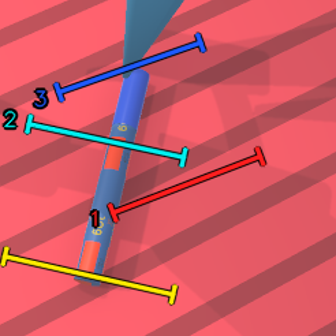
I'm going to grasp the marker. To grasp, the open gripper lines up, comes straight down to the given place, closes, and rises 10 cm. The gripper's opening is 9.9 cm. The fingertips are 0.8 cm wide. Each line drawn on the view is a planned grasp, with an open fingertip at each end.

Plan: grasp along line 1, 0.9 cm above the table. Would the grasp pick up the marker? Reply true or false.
false
